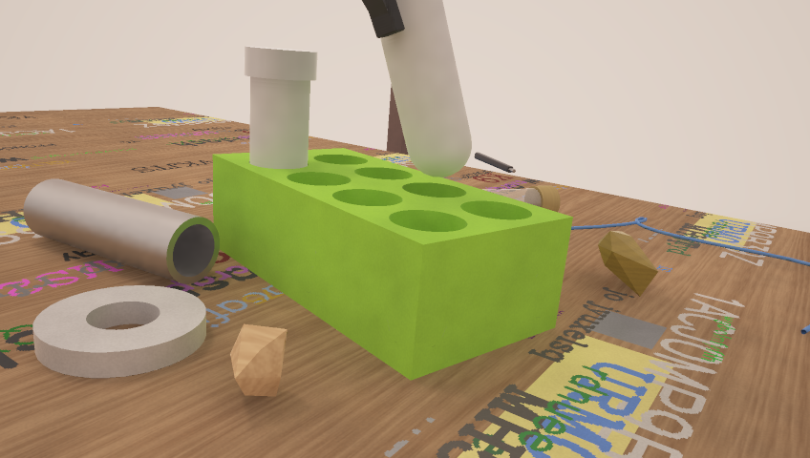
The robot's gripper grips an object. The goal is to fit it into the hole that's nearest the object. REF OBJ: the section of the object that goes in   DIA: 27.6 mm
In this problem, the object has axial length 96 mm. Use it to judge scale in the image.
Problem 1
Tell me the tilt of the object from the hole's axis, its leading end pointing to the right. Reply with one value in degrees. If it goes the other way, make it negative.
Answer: +18

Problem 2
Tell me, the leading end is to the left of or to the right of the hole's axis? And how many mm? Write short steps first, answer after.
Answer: Leading end at (446, 175), hole at (434, 189)
Gap along the axis ≈ 7.4 mm
Pushed straight in, it lands at (444, 192)
Its miss has a component of 10.5 px to the right
Scale that way ≈ 2.3 px/mm
Offset = 10.5 / 2.3 = 4.6 mm
Answer: Right, 4.6 mm

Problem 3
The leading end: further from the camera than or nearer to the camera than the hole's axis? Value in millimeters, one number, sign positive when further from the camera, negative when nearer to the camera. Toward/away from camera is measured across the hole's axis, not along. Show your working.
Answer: Leading end at (446, 175), hole at (434, 189)
Gap along the axis ≈ 7.4 mm
Pushed straight in, it lands at (444, 192)
Its miss has a component of 1.3 px nearer to the camera
Scale that way ≈ 0.5 px/mm
Offset = 1.3 / 0.5 = 2.6 mm
Answer: -2.6

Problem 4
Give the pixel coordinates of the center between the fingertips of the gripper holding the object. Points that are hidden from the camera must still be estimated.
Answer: (409, 30)

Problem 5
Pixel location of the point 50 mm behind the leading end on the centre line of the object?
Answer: (419, 57)

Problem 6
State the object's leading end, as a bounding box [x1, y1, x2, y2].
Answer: [440, 173, 452, 177]

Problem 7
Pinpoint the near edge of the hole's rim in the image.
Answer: (433, 197)

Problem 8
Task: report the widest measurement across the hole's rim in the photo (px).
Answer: 64 px

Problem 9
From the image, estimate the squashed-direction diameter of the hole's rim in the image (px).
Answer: 14 px

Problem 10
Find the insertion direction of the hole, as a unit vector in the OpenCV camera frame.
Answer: [-0.08, 0.96, 0.28]
